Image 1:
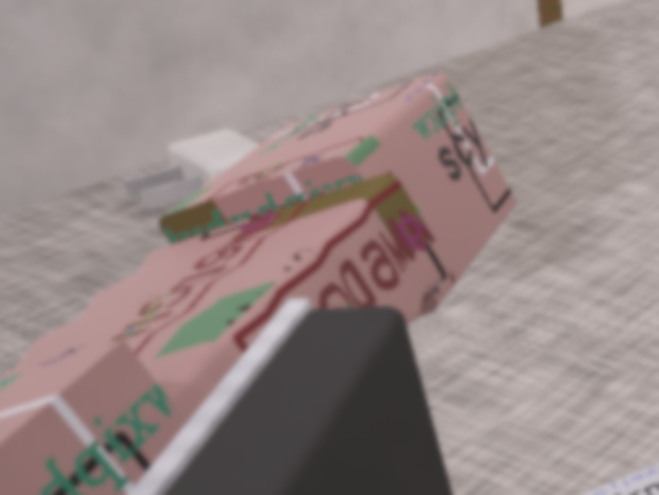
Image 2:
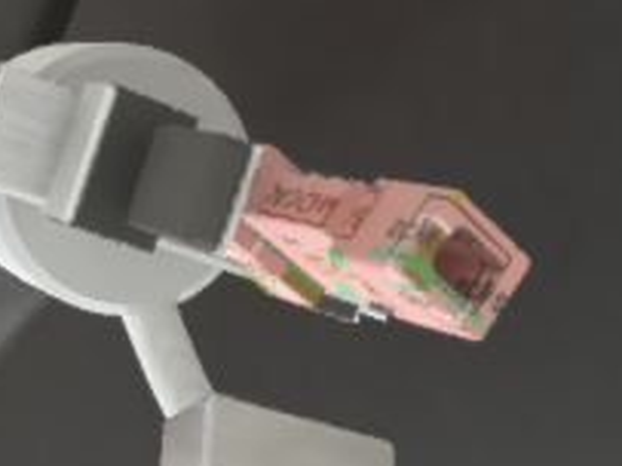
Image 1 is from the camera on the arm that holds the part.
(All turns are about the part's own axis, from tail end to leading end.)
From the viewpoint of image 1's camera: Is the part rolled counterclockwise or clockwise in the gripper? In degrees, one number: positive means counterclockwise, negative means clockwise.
18.0

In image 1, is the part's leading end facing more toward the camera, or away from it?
away

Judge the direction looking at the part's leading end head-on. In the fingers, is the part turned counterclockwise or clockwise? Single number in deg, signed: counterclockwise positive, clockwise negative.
-18.0
